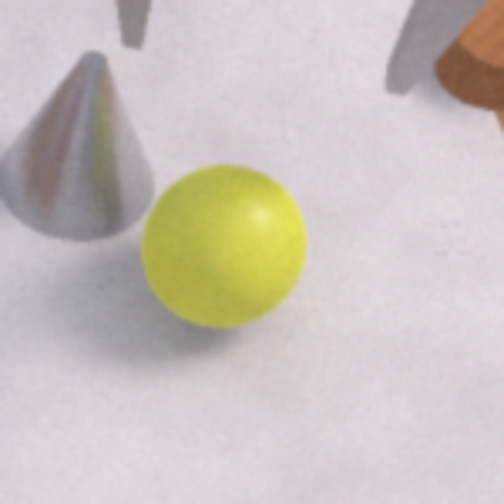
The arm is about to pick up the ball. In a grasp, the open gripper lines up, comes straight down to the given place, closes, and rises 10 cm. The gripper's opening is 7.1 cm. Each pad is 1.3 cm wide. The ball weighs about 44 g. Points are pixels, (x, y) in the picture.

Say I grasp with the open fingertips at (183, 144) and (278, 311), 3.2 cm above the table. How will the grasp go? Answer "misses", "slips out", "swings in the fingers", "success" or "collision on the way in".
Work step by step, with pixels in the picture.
Way in: clear.
The fingers overlap it by 2.0 cm from their tips.
Width at the pads: 4.9 cm
Once gripped, the pads press on it about 10° from head-on.
Weight: about 44 g
Center of mass: (222, 246), 0.2 cm horizontally from the middle of where it's gripped
The pads can hold that.
Answer: success
